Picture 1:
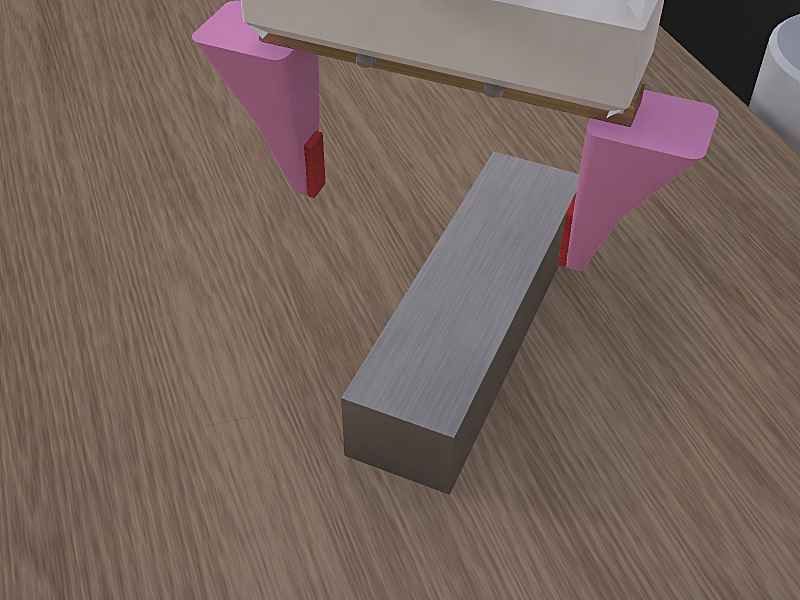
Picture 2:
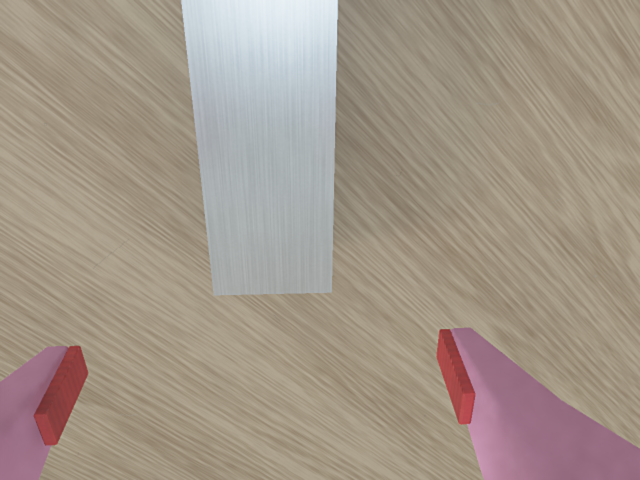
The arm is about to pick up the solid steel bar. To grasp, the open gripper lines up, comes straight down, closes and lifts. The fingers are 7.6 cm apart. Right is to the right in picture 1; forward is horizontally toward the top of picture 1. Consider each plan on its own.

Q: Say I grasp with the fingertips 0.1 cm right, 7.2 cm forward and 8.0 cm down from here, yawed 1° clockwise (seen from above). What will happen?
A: A finger hits the solid steel bar on the way in.

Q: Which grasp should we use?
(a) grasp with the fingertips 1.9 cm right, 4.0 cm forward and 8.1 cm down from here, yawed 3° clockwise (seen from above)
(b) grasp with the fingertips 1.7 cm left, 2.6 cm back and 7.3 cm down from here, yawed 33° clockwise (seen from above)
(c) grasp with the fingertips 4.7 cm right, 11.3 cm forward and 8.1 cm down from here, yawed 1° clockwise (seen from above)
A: (a)

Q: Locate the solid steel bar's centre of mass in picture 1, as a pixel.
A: [474, 304]

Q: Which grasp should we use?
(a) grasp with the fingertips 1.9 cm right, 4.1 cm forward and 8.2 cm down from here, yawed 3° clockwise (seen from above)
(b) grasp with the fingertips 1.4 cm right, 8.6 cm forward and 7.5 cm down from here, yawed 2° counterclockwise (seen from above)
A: (a)

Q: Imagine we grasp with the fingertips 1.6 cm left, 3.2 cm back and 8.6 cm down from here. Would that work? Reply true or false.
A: false

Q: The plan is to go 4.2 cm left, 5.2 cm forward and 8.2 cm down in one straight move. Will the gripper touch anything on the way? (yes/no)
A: yes

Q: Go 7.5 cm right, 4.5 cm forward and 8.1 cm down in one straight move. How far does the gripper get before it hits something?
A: About 8.9 cm

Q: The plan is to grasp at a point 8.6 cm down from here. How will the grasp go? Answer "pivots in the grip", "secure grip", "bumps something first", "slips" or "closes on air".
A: pivots in the grip

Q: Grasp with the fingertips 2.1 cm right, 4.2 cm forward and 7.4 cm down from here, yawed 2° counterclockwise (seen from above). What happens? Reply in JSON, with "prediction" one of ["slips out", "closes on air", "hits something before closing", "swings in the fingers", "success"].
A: {"prediction": "success"}
